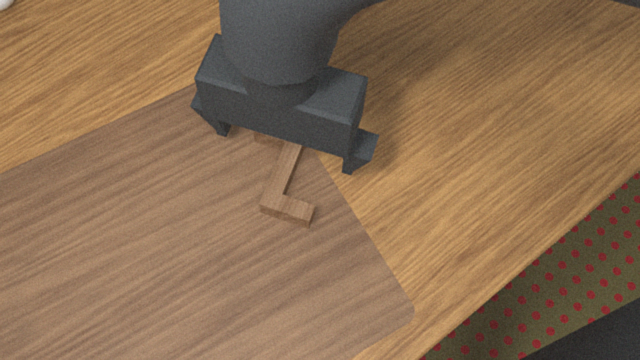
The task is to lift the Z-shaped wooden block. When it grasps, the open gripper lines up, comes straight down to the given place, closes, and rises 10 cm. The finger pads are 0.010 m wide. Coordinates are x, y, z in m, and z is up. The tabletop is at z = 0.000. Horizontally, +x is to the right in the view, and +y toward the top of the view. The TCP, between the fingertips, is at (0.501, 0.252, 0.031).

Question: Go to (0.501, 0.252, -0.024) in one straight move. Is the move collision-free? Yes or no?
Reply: No
